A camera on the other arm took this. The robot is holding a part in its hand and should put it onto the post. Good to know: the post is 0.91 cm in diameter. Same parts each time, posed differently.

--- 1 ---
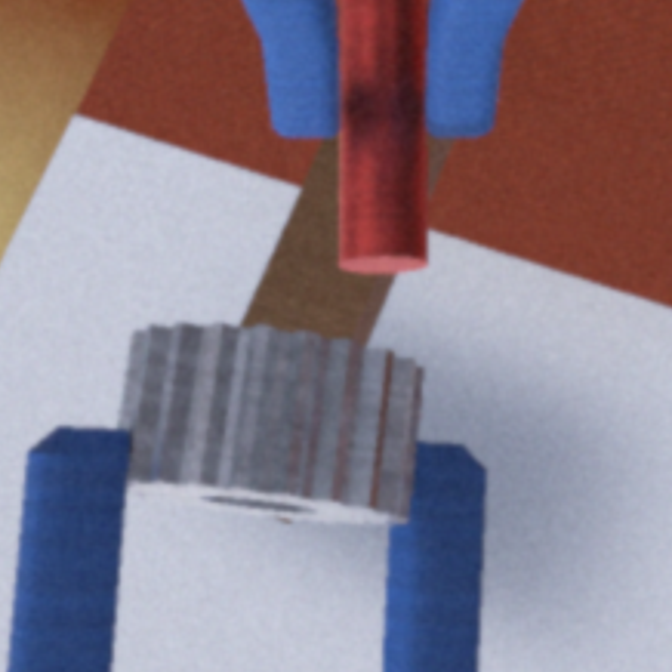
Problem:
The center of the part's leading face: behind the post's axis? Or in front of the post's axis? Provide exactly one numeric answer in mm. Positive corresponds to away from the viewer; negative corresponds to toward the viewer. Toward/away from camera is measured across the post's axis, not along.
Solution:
-29.3
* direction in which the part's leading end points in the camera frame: [0.11, -0.94, 0.32]
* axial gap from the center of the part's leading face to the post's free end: 12.9 mm

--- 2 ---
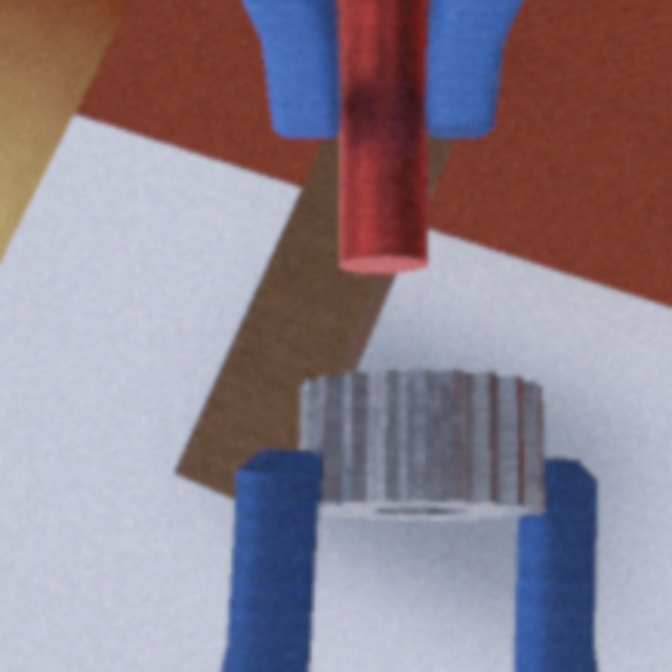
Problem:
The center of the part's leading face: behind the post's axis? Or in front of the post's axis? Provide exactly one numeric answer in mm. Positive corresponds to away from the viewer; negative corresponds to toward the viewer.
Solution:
1.5
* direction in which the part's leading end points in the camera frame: [0.00, -0.95, 0.31]
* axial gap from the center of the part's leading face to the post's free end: 12.2 mm

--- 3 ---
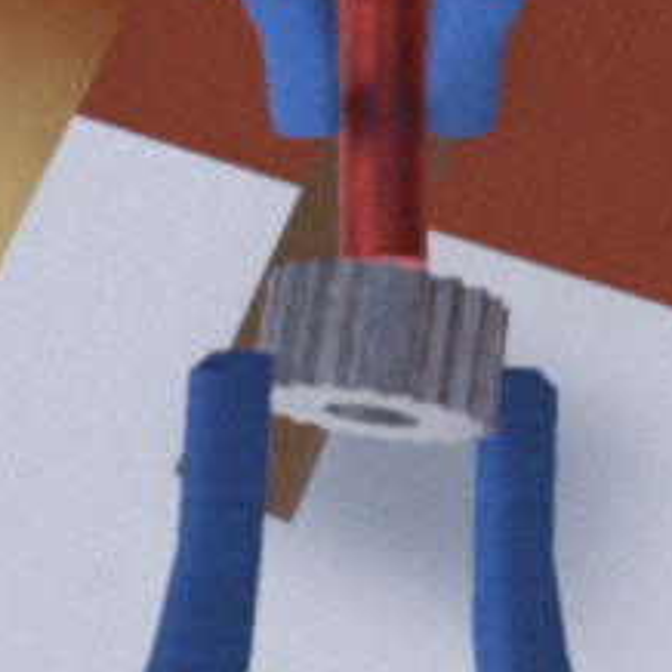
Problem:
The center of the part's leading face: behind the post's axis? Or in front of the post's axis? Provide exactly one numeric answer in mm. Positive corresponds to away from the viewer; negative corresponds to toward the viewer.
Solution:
-2.1
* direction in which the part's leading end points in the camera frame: [0.14, -0.92, 0.36]
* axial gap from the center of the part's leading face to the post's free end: 3.5 mm

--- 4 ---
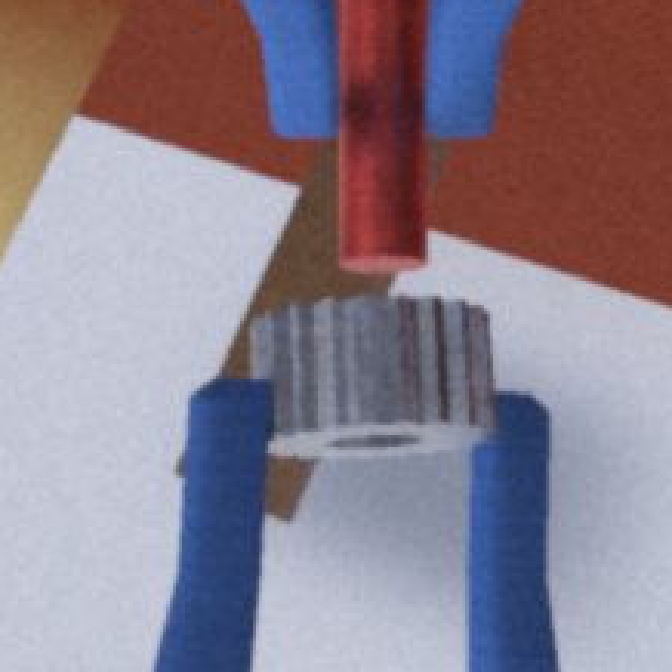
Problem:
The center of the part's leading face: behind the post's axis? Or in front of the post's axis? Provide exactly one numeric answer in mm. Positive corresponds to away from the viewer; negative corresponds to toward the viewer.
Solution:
1.2
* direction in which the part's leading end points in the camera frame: [-0.06, -0.94, 0.33]
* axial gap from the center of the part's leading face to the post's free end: 5.5 mm

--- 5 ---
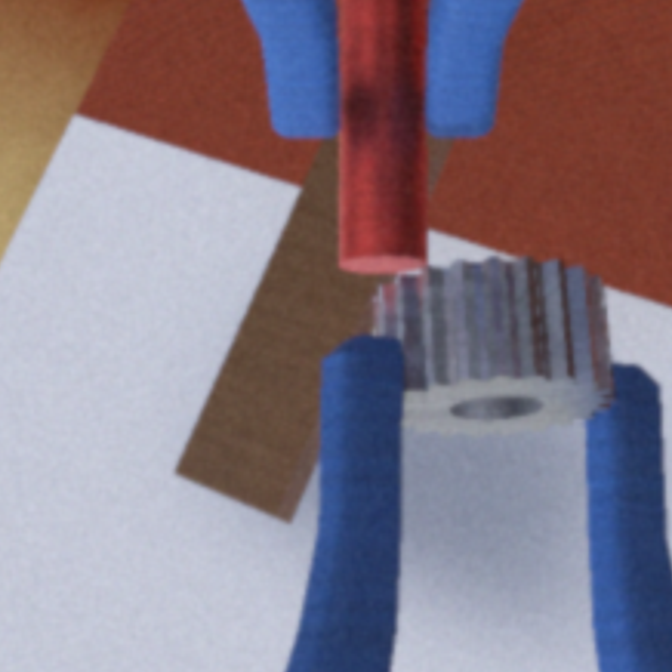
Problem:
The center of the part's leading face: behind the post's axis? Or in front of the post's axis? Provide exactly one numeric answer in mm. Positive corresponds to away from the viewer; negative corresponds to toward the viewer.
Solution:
6.7
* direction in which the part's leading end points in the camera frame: [-0.05, -0.91, 0.42]
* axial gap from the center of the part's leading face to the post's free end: 2.0 mm

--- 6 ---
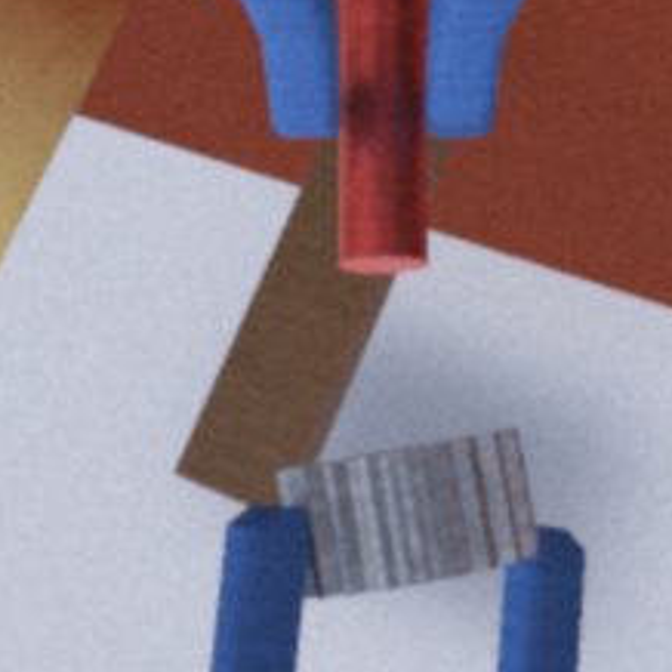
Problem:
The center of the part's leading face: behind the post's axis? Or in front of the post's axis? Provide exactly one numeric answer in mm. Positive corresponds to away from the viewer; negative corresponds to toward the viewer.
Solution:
1.5
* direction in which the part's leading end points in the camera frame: [-0.18, -0.97, 0.19]
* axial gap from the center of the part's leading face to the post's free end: 18.3 mm

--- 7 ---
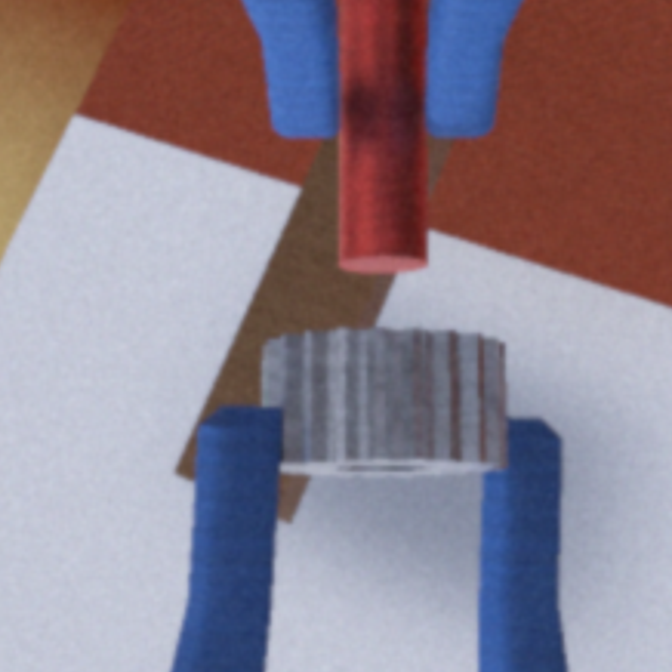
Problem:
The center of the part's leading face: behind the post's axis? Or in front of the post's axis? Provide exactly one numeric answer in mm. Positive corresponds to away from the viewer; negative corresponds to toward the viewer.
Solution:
0.0
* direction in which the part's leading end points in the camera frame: [-0.01, -0.96, 0.28]
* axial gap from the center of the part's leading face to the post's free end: 8.1 mm

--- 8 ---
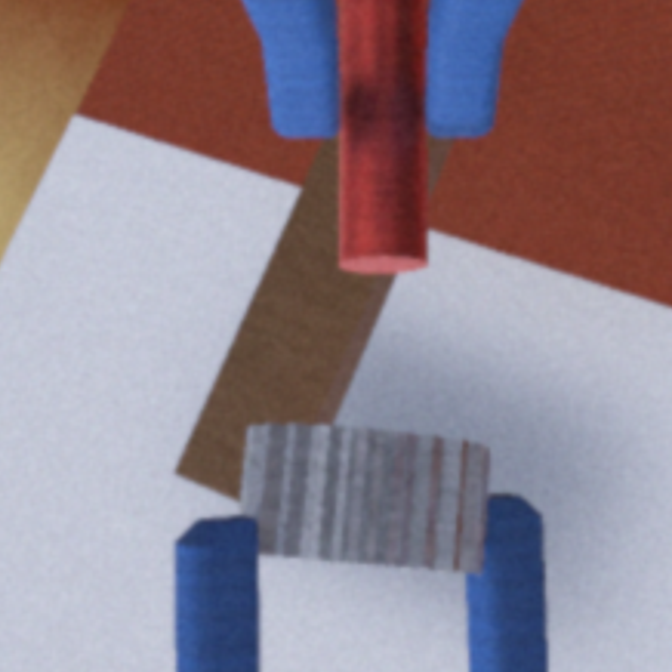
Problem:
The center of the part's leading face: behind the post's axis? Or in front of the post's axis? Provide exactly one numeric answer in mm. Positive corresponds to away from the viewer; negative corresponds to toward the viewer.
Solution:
1.3
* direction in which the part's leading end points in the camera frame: [0.08, -0.96, 0.27]
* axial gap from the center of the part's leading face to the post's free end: 17.2 mm
